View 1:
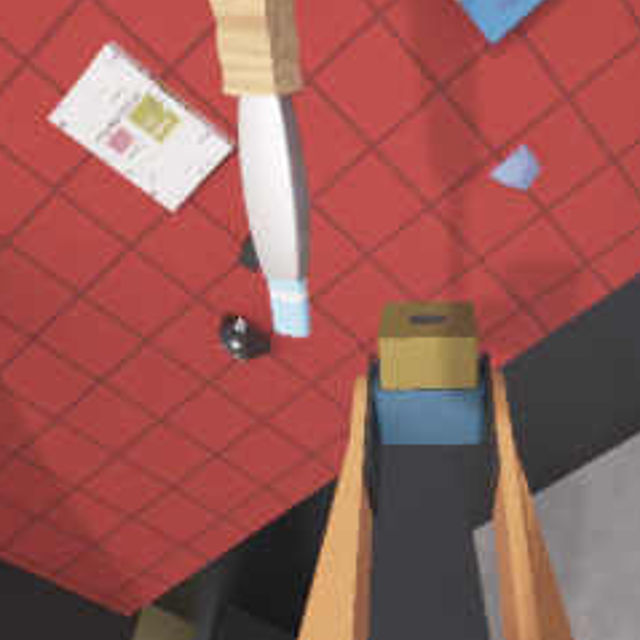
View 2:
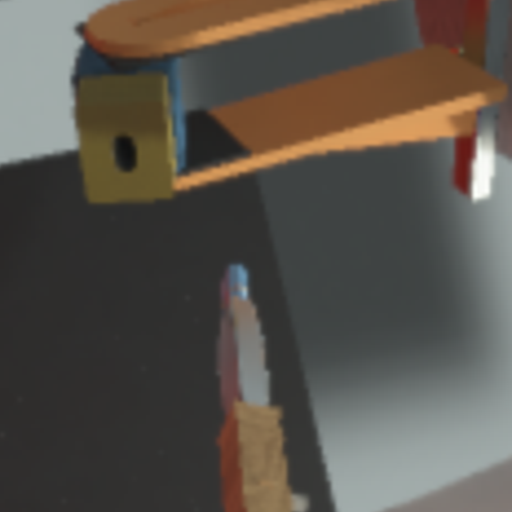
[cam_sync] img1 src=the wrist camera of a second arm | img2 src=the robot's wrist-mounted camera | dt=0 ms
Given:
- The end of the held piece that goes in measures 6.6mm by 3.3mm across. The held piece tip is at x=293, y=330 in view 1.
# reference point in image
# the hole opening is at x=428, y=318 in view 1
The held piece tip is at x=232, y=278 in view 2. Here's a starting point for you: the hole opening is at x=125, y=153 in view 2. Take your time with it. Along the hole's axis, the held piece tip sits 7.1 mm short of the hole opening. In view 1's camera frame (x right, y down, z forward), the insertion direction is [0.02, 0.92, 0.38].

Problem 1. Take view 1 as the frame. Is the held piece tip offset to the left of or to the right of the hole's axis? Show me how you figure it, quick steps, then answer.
Tip at x=293, y=330, hole at x=428, y=318
Gap along the axis ≈ 7.1 mm
Pushed straight in, it lands at x=297, y=365
Its miss has a component of 133.0 px to the left
Scale that way ≈ 5.34 px/mm
Offset = 133.0 / 5.34 = 24.9 mm
So: left
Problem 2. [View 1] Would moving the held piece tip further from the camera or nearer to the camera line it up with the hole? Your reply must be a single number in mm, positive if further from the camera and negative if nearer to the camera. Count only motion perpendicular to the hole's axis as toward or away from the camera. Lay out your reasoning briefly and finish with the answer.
View 1: tip at x=293, y=330, hole at x=428, y=318
View 2: tip at x=232, y=278, hole at x=125, y=153
Let g be the gap along the axis, d the offset away from view 1's camera, and s the offset to the right in view 1
s ≈ -24.9 mm
In view 1 it looks -1.5 mm out along the axis: 0.89 g + 0.45 d + 0.05 s = -1.5
In view 2 it looks 22.4 mm across the axis (right is positive): -0.94 d - 0.35 s = 22.4
Solving: g = 7.1 mm, d = -14.6 mm
So: 14.6
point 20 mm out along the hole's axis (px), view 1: x=426, y=223
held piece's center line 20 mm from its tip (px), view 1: x=280, y=220
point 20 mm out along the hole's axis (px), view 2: x=117, y=214
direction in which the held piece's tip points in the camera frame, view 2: [-0.07, -0.65, 0.76]
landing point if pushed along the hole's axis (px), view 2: x=231, y=257
